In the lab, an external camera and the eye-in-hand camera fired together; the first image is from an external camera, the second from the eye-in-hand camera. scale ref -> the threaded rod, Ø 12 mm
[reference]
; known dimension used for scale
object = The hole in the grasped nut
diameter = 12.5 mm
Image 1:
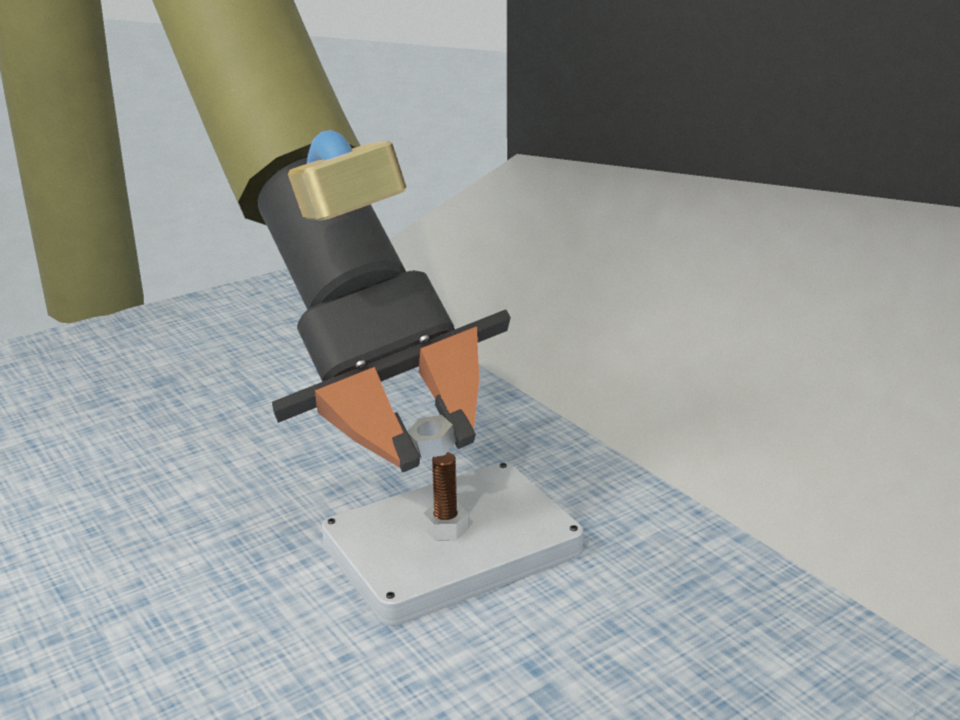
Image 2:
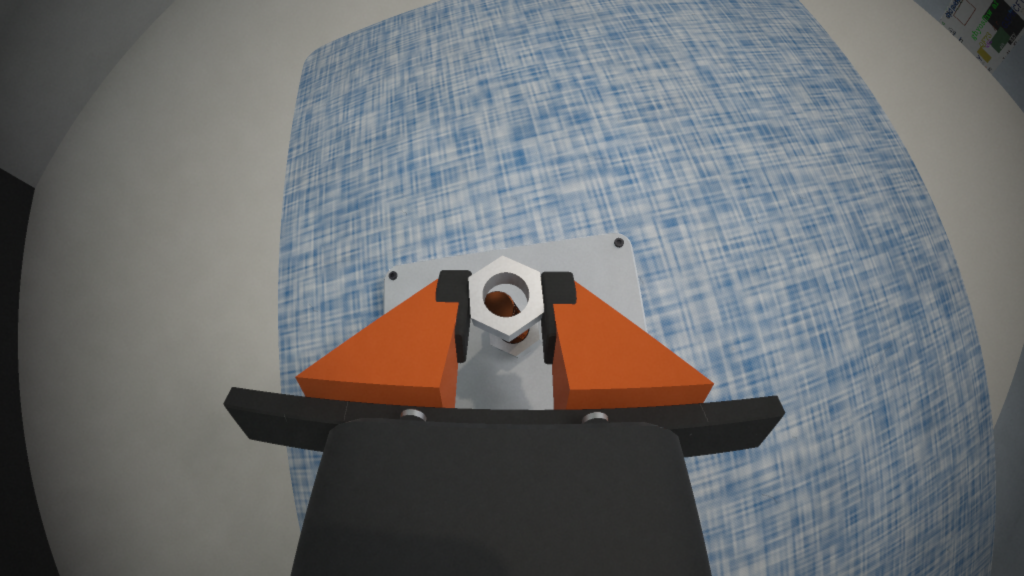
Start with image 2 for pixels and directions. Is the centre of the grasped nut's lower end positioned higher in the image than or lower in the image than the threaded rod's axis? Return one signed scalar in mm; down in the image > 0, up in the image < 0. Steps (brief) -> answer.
Leading end at (505, 304), threaded rod at (495, 308)
Gap along the axis ≈ 7.9 mm
Pushed straight on, it lands at (510, 310)
Its miss has a component of 2.5 px down in the image
Scale that way ≈ 3.16 px/mm
Offset = 2.5 / 3.16 = 0.8 mm
Final answer: 0.8
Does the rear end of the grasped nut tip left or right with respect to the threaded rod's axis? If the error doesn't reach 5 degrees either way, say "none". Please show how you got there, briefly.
Leading end at (505, 304)
10 mm back along its center line: (505, 294)
If it were straight, that would be at (498, 295)
The difference has a component of 7.0 px right
At about 3.7 px/mm, that's 7.0 / 3.7 = 1.9 mm
Its rear end leans asin(1.9 / 10) = 11° that way, so its leading end points left
Final answer: Right
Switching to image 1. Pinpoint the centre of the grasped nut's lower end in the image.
(433, 445)
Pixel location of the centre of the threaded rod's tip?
(443, 457)
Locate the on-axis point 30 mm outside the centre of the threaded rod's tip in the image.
(441, 403)
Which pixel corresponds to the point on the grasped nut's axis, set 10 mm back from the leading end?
(429, 428)
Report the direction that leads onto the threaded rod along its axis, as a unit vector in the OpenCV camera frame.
[0.01, 0.89, 0.45]
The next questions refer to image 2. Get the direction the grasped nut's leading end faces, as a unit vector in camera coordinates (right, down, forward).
[-0.01, 0.30, 0.95]
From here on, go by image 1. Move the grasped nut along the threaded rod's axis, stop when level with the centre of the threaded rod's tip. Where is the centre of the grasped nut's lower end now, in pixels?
(434, 459)
